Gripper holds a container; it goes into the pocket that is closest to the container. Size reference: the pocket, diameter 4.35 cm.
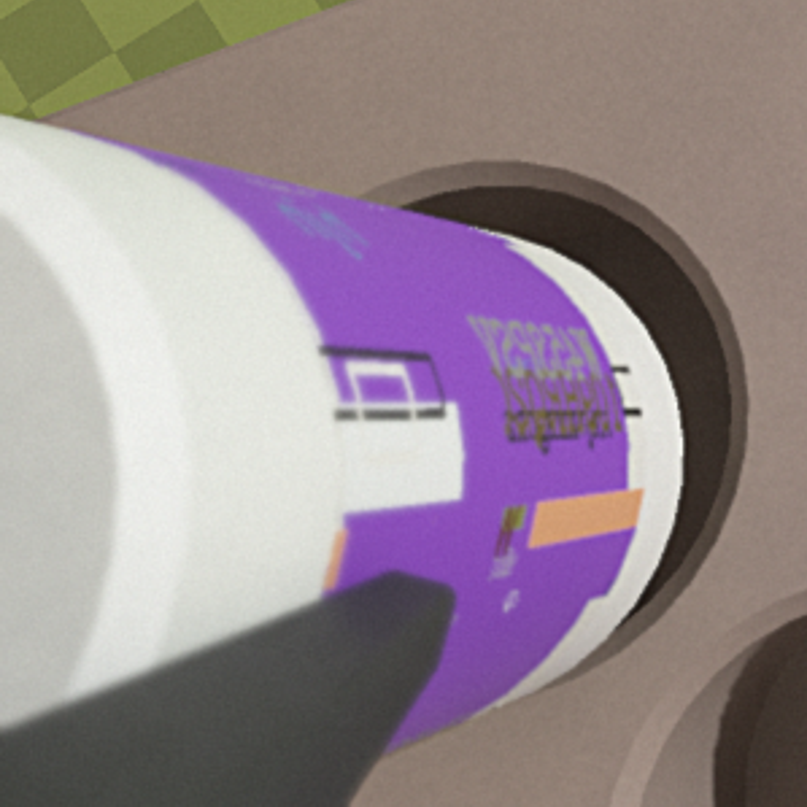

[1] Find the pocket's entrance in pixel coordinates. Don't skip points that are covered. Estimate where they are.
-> [475, 426]

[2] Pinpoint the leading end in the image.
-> [446, 469]

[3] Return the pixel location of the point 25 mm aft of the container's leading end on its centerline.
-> [318, 480]

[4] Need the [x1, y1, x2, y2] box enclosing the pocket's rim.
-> [220, 184, 724, 681]

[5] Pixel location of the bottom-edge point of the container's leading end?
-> [430, 692]

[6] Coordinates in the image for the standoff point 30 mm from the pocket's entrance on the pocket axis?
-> [320, 425]

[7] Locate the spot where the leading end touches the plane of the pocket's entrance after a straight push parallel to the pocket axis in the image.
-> [460, 469]

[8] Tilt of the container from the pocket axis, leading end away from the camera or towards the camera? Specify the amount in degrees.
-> 1° away

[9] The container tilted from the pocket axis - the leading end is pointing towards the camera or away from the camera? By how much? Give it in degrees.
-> 1° away

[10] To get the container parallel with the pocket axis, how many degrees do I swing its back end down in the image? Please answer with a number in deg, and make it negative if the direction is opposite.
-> -1

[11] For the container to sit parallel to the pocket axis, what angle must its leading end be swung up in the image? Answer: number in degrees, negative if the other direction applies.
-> -1

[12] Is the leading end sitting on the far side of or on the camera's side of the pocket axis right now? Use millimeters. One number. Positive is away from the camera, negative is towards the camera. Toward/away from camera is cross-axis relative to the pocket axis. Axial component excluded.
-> 1

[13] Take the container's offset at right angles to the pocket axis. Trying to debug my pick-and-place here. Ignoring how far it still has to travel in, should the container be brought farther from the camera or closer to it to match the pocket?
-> Closer

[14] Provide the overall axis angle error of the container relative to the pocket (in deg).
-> 1

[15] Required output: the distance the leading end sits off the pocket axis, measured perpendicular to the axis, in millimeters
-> 4
